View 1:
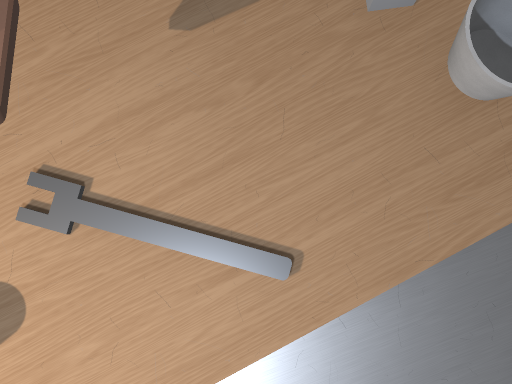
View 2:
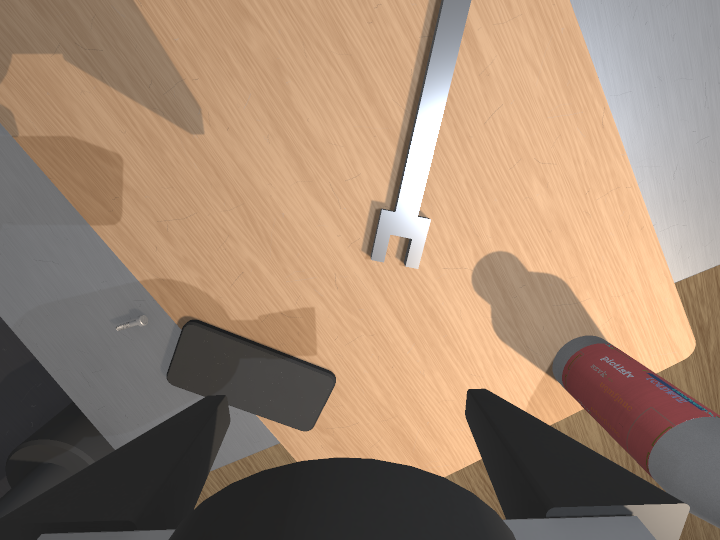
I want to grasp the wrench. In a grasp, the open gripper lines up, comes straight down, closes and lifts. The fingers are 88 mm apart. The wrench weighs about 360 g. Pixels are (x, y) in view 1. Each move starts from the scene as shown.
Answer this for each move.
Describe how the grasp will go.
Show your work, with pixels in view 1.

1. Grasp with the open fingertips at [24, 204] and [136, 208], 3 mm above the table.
Way in: a finger hits the wrench at [21, 210].
Answer: A finger hits the wrench on the way in.

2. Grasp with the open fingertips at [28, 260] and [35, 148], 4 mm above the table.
Way in: clear.
The fingers overlap it by 6 mm from their tips.
Width at the pads: 42 mm
Once gripped, the pads press on it about 5° from head-on.
Weight: about 360 g
Center of mass: [144, 229], 92 mm horizontally from the middle of where it's gripped
That's more twist than the pads can resist.
Answer: It swings in the fingers, since they grip too far from its center of mass.
